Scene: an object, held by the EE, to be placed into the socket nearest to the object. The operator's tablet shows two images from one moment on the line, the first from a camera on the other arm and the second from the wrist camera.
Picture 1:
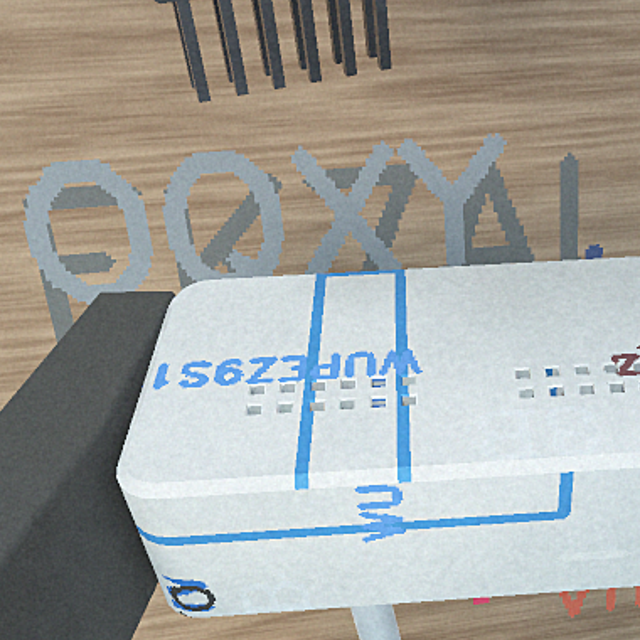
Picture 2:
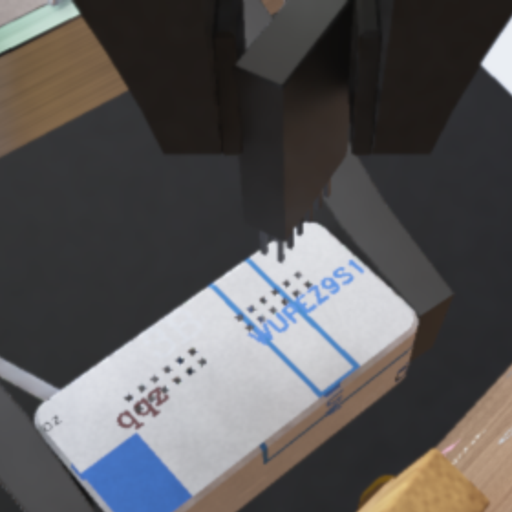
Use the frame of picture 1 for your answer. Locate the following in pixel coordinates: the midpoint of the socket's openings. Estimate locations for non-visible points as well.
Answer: [332, 394]

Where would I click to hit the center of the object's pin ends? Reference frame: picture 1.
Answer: [292, 76]

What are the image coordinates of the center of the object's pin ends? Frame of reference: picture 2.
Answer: [296, 223]

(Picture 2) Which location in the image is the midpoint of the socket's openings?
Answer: [274, 301]

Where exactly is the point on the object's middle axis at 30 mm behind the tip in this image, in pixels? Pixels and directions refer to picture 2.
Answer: [296, 41]

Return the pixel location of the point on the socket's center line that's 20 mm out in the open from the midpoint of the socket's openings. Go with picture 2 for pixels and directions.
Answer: [271, 222]

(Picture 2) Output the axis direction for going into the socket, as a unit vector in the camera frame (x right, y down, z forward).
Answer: [0.01, 0.40, 0.92]

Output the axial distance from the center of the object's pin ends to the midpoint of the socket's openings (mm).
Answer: 24.7 mm

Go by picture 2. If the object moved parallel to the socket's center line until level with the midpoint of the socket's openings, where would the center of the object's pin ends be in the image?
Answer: [296, 321]

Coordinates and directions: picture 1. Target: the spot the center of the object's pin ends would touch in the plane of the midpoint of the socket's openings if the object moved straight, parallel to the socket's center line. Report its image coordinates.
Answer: [334, 354]

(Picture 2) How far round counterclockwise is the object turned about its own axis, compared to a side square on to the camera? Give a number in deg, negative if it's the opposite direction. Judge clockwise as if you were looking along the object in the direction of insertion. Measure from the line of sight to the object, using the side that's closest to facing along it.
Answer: -30

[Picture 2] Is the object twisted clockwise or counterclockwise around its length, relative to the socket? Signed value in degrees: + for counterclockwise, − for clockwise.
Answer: 19

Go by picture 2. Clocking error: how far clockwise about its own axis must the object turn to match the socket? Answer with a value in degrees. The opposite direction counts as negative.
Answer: 19

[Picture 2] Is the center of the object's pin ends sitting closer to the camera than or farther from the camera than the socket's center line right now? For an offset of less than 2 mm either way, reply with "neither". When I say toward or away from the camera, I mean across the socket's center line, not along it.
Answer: Closer

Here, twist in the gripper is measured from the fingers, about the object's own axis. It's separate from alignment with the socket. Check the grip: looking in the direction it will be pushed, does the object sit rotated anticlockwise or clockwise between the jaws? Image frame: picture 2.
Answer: It sits rotated clockwise between the jaws.

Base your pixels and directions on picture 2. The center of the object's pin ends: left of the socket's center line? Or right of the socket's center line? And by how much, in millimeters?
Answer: Right, 3.5 mm

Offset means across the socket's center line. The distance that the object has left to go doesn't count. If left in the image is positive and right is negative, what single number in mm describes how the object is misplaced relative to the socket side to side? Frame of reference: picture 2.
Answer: -3.5 mm

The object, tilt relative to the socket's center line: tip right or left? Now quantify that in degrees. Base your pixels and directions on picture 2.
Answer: 0 deg

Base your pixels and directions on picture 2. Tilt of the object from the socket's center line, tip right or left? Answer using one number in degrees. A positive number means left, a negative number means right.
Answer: 0
